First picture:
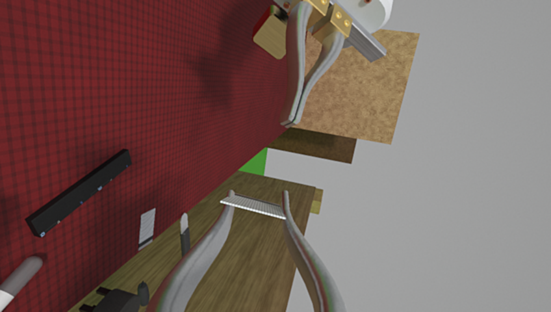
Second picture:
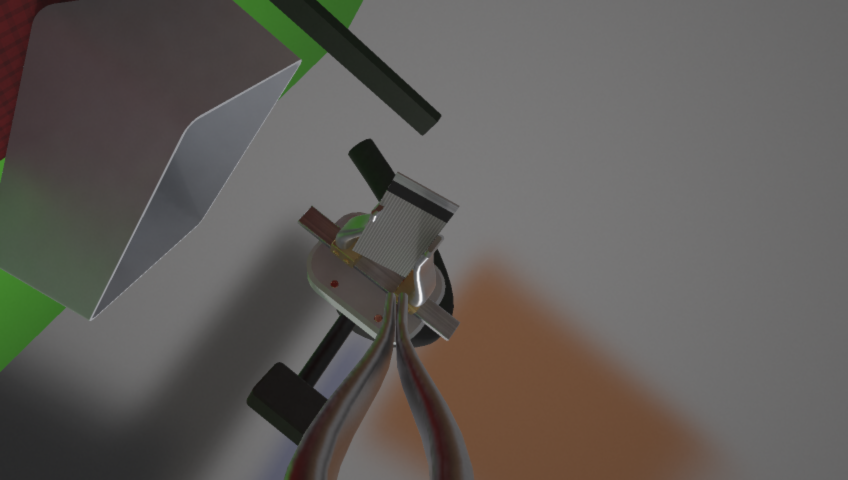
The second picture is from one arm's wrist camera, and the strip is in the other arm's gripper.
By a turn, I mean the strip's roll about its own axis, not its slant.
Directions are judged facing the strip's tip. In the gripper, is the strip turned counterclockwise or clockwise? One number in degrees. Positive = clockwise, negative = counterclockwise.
-14
